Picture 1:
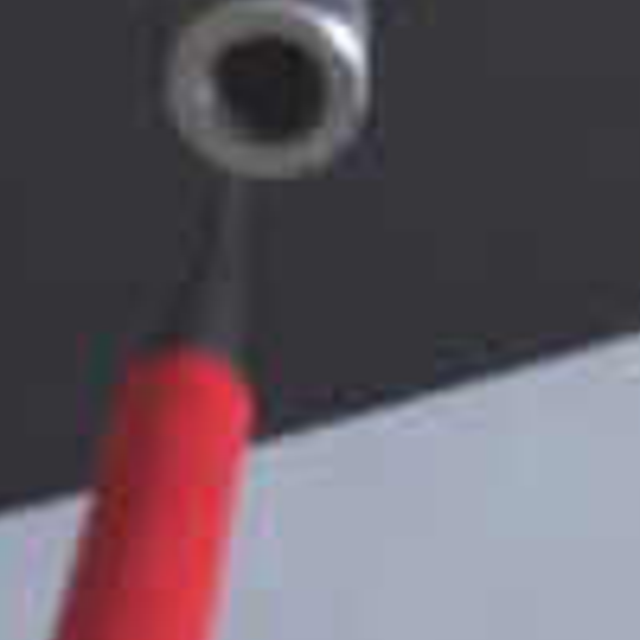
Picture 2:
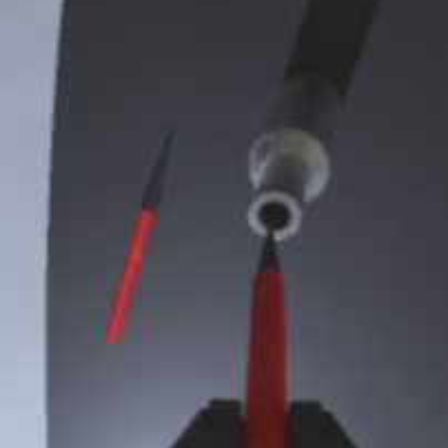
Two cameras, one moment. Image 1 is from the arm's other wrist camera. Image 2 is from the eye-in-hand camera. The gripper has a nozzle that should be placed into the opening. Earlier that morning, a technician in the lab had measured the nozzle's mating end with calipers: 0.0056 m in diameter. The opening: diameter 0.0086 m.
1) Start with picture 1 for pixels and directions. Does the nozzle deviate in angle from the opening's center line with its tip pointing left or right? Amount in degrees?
Right, 3 degrees
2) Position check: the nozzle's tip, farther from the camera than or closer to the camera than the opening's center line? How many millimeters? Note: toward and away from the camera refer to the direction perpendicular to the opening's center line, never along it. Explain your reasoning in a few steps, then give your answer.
Picture 1: tip at (232, 178), opening at (266, 91)
Picture 2: tip at (270, 224), opening at (274, 215)
Let g be the gap along the axis, d the offset away from picture 1's camera, and s the offset to the right in picture 1
s ≈ -1.8 mm
In picture 1 it looks 5.5 mm out along the axis: 0.45 g + 0.89 d + 0.01 s = 5.5
In picture 2 it looks 2.2 mm out along the axis: 0.4 g - 0.29 d + 0.87 s = 2.2
Solving: g = 10.2 mm, d = 1.1 mm
=> Farther, 1.1 mm
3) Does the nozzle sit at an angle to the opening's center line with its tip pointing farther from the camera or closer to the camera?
Farther
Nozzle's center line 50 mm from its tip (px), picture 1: (132, 634)
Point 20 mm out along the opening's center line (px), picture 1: (258, 244)
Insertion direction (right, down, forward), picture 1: [0.18, -0.54, 0.83]
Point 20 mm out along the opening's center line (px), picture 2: (264, 249)
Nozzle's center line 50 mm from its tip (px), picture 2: (267, 335)
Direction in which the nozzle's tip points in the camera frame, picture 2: [-0.02, -0.57, 0.82]
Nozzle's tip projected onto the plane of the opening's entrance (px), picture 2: (275, 208)
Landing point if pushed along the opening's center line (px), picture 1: (238, 104)
